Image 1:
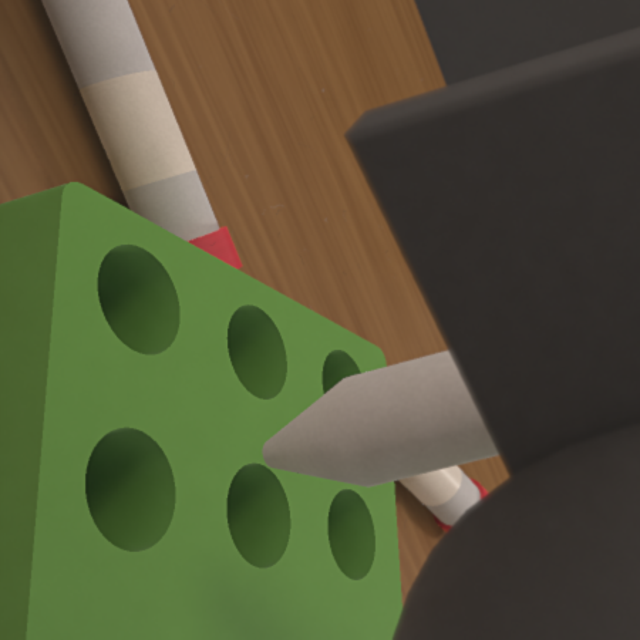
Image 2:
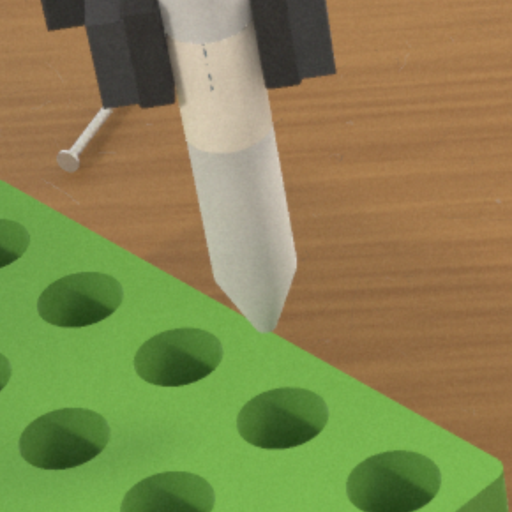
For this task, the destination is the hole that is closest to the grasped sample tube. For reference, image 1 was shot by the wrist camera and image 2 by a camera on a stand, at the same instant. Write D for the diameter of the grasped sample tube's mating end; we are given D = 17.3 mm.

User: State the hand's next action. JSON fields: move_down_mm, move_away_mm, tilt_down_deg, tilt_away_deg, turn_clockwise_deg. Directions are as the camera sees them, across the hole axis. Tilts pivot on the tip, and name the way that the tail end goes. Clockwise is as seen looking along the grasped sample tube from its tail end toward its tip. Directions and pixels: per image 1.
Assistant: {"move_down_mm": -0.2, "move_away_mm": 0.5, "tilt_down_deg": 0, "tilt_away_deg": 0, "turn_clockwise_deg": 0}
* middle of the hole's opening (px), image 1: (132, 488)
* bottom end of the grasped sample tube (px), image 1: (270, 454)
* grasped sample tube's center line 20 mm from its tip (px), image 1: (387, 424)
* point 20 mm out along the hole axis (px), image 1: (243, 460)
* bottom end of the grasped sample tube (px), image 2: (266, 326)
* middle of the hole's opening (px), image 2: (282, 417)
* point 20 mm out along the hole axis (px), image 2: (269, 346)
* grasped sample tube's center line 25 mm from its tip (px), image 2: (248, 232)
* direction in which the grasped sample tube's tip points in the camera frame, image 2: [0.12, 0.76, 0.64]
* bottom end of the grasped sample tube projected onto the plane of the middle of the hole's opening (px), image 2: (283, 416)
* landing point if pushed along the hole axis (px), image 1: (130, 490)
